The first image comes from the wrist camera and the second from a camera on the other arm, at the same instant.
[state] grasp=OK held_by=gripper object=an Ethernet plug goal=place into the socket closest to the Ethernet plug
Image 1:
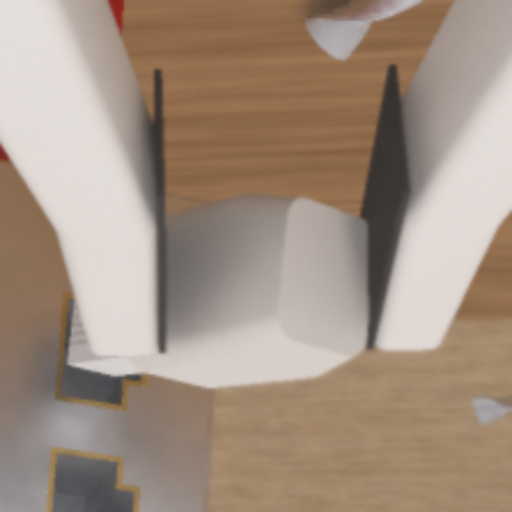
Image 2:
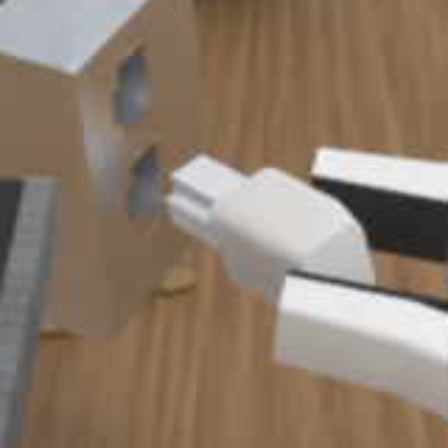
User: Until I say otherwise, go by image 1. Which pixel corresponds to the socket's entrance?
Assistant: (94, 351)
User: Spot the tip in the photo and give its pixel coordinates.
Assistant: (95, 319)
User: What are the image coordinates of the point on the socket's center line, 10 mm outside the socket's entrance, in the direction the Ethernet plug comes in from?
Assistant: (117, 319)
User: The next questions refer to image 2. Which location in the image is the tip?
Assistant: (195, 193)
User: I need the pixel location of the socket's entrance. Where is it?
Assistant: (146, 185)
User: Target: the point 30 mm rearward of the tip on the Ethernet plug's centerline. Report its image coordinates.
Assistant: (311, 256)
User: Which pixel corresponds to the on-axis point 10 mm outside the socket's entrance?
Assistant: (200, 201)
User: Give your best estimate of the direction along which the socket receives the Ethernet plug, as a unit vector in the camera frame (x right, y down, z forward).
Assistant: [-0.91, -0.29, 0.30]
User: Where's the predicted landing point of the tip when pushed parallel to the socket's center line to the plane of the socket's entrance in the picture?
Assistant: (153, 180)
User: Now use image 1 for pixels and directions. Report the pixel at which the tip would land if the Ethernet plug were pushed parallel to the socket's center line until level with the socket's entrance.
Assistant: (79, 345)
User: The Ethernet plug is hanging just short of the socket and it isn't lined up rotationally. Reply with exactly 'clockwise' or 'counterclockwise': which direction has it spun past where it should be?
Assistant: counterclockwise
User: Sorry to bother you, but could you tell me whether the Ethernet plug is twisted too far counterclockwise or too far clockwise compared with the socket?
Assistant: Counterclockwise
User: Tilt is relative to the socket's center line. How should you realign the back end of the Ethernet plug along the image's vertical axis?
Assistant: Tilt it up
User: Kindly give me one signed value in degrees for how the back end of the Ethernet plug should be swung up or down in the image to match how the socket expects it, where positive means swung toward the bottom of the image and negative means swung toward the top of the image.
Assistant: -12°
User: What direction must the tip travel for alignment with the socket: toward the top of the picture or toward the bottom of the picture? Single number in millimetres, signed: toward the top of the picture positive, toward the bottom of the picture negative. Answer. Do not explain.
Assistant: -1
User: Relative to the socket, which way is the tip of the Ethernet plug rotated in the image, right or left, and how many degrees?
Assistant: Left, 22 degrees
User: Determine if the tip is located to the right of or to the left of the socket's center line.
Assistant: Left
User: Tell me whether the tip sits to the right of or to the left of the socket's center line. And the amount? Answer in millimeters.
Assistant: Left, 2 mm
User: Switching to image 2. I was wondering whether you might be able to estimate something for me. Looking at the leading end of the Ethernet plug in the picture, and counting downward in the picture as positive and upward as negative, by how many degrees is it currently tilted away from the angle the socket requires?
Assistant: -8°
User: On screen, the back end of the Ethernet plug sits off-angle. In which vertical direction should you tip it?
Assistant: Up
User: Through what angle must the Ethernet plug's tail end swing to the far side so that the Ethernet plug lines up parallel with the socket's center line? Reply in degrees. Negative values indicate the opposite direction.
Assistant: +24
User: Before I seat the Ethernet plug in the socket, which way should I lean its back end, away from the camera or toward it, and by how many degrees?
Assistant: Away from the camera, by 24 degrees.
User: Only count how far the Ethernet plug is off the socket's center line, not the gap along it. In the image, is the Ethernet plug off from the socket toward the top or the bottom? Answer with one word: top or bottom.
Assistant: top
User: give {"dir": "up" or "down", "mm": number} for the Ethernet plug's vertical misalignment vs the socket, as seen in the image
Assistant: {"dir": "up", "mm": 1}
